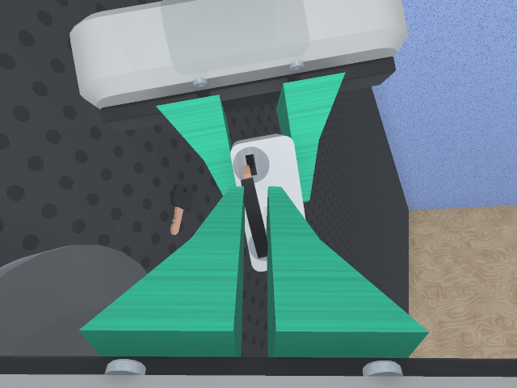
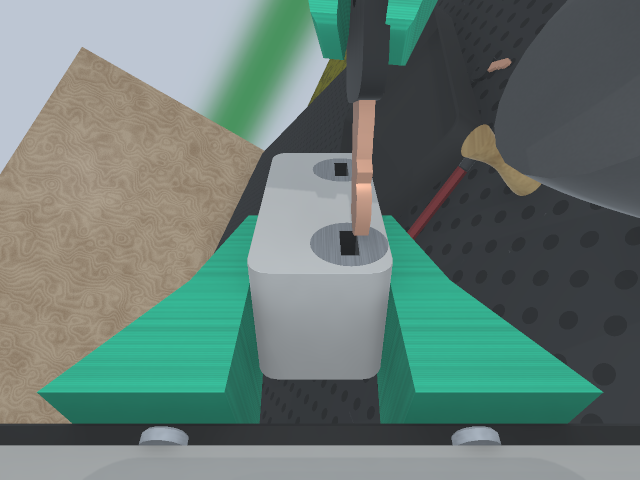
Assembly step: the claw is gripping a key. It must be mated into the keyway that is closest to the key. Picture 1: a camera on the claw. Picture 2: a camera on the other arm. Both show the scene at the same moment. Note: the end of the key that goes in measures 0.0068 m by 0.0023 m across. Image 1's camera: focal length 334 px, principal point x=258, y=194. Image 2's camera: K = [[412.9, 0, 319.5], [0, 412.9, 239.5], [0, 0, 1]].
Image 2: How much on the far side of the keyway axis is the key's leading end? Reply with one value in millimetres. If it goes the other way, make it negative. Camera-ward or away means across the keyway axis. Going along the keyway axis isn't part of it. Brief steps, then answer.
Tip at x=360, y=233, keyway at x=349, y=242
Gap along the axis ≈ 1.0 mm
Pushed straight in, it lands at x=360, y=239
Its miss has a component of 4.3 px away from the camera
Scale that way ≈ 3.32 px/mm
Offset = 4.3 / 3.32 = 1.3 mm
So: 1.3
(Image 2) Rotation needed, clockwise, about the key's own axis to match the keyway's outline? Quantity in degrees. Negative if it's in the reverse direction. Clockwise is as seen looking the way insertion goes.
3
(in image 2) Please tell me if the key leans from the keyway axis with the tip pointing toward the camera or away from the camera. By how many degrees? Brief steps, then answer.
If it were straight, the key would be seen about 58° from end-on
It's seen about 76° from end-on
Its tail end leans 76 - 58 = 18° away from the camera, so its tip points toward the camera
So: toward, 18°
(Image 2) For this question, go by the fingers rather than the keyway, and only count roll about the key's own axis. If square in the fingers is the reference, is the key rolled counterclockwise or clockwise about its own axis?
counterclockwise
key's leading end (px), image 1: x=246, y=169
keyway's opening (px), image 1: x=251, y=165
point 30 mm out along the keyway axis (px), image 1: x=255, y=178
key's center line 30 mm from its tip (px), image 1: x=255, y=217
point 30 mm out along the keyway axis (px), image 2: x=358, y=40
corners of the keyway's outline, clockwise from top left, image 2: x=339, y=230, x=356, y=230, x=359, y=255, x=341, y=255
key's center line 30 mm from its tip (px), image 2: x=365, y=33
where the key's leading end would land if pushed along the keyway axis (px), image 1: x=246, y=169
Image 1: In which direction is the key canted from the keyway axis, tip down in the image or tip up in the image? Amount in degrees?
up, 18°
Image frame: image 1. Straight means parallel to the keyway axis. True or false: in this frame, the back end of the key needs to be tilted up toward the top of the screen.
True
